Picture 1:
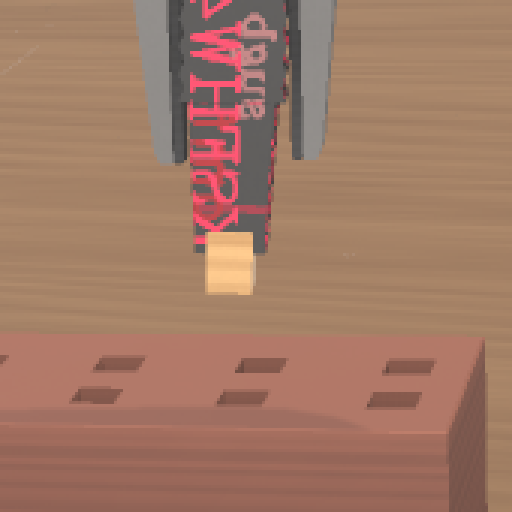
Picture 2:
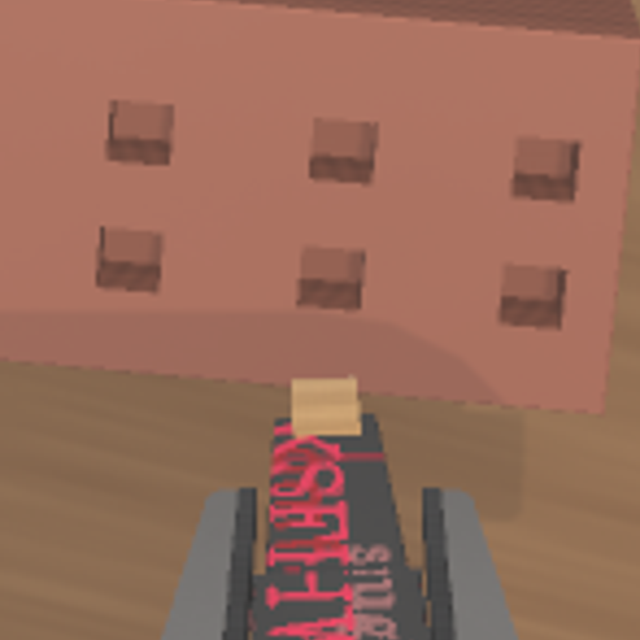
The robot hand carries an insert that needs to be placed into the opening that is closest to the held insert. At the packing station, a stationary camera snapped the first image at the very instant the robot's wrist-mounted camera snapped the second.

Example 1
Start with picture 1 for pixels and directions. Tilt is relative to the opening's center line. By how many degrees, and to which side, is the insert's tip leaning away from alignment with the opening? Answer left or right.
3 degrees, left
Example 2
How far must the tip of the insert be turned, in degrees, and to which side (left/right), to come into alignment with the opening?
3 degrees, right
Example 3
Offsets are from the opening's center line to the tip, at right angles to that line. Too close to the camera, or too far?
Too close.
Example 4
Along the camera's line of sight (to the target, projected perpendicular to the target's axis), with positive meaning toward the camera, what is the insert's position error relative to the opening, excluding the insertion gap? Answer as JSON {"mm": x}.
{"mm": 3.1}
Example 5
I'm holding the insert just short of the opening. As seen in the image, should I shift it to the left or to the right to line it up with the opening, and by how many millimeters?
To the right, 0.9 mm
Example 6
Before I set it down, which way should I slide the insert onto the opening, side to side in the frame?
Right
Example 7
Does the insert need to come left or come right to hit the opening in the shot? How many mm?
Right, 0.9 mm
